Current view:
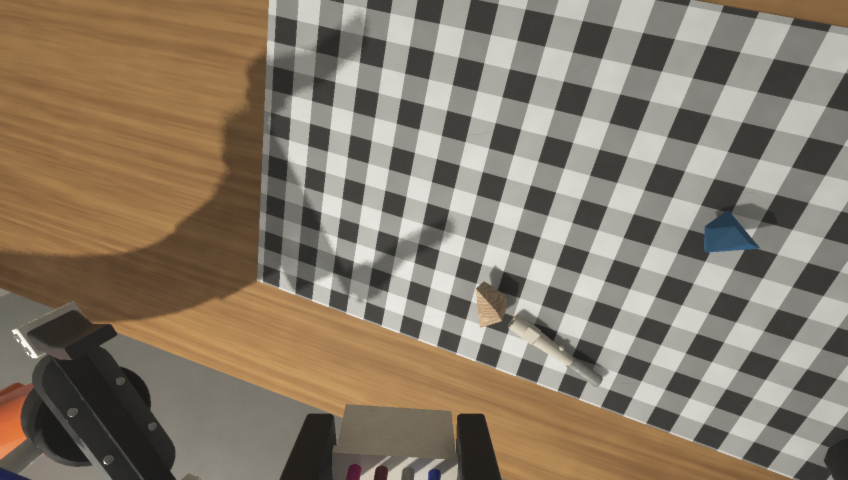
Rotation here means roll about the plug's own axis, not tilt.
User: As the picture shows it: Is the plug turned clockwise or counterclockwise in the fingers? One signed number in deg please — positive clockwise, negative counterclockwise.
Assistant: 6
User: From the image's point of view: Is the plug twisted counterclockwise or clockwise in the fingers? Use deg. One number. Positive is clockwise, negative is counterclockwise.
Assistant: 6
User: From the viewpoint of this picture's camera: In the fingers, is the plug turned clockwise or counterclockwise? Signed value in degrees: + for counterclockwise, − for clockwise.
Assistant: -6
